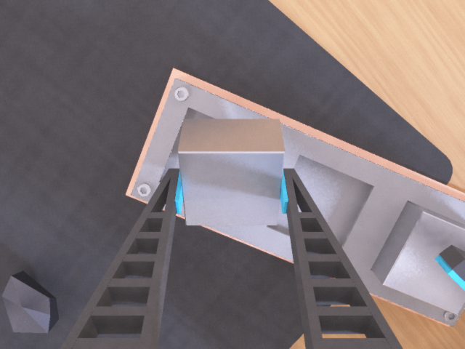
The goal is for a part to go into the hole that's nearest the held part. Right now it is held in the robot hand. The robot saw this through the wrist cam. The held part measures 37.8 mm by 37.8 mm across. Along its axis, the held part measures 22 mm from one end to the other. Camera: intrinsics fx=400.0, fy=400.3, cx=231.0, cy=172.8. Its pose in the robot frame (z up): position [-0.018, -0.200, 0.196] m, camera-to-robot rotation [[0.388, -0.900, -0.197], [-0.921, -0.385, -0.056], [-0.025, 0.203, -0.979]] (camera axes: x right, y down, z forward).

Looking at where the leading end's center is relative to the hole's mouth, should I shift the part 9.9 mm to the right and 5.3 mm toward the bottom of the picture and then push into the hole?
No. That move goes the wrong way. Tilt the part's rear end 28° toward the top of the picture, pivoting on its leading end. Twist it 22° clockwise, as seen from its rear end. Move the part 9.9 mm to the left and 5.3 mm toward the bottom of the picture. Then slide it straight in.
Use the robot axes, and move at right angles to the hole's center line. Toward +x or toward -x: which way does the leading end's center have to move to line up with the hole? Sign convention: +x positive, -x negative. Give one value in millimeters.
-8.7
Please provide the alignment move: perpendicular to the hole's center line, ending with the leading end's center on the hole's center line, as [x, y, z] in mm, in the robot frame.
[-8.7, 7.1, 0.0]
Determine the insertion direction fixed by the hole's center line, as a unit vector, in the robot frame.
[0.00, 0.00, -1.00]
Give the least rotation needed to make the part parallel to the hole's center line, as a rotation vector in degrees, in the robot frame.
[-12, 25, 0]
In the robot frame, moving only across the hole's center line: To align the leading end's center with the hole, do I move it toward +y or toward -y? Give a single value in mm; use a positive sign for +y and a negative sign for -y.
7.1
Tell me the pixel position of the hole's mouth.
x=211, y=161
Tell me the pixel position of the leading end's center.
x=231, y=156
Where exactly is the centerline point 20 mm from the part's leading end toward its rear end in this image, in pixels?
x=231, y=187
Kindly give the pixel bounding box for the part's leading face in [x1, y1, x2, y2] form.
[184, 119, 278, 188]
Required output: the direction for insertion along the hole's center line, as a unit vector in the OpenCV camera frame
[0.03, -0.20, 0.98]
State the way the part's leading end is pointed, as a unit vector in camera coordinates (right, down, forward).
[0.00, -0.64, 0.77]
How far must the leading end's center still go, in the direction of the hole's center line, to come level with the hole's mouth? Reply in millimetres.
Hard to tell from nearly end-on: probably 7 to 27 mm. A side view would settle it.
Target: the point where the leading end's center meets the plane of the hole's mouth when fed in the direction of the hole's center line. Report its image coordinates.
x=232, y=150
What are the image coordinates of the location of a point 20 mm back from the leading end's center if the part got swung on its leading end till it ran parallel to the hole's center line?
x=230, y=164
